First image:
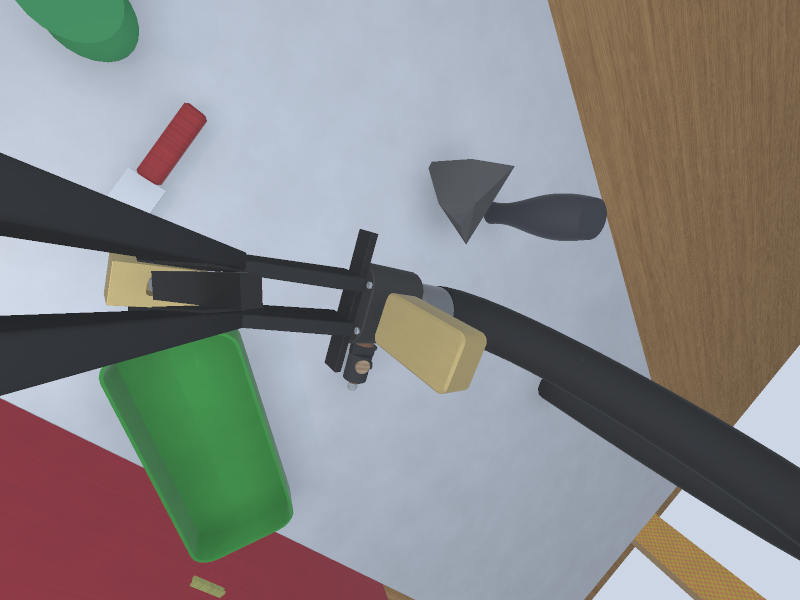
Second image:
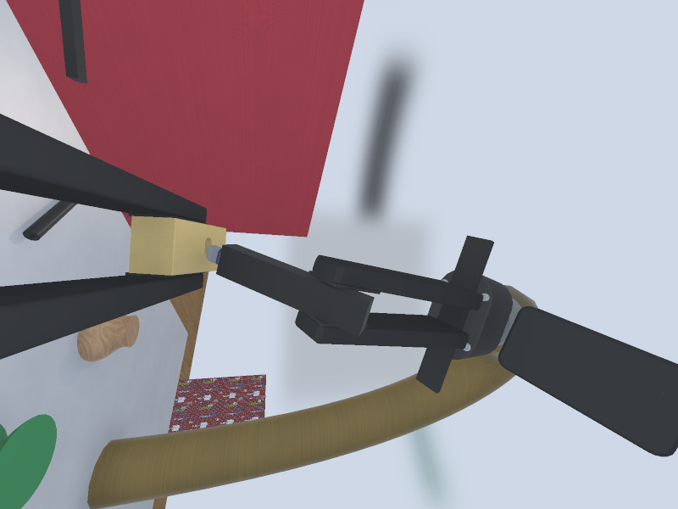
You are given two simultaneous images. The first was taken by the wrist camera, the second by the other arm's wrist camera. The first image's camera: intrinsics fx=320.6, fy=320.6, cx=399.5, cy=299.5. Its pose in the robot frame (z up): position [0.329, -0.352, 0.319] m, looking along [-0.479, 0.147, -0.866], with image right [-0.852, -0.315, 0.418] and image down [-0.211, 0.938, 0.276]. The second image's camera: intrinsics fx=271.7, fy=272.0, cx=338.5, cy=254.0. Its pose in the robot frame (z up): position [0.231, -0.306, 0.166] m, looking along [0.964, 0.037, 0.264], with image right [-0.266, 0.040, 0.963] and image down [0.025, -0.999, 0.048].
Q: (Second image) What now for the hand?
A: Swing the gripped fitting's tail end 16 deg up in the image and 13 deg away from the camera, pivoting on its tip. Turn it 7 deg clockwise, as seen from its tail end. Shift the gripped fitting 2.3 mm up in the image. Then guide it straight in.
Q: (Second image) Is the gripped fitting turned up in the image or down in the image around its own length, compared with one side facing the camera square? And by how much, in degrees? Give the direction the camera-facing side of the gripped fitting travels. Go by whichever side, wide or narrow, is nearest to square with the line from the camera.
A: down, 20 deg
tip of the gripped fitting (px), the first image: (154, 284)
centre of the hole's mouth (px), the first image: (153, 288)
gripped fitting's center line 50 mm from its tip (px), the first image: (217, 288)
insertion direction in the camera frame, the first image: [-0.68, -0.32, 0.66]
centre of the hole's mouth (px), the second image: (208, 246)
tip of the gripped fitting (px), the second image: (210, 252)
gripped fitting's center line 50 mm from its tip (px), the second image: (315, 295)
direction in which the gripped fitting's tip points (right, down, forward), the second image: [-0.90, -0.32, 0.28]
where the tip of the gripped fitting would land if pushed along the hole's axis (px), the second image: (208, 252)
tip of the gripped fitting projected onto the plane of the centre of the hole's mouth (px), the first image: (153, 283)
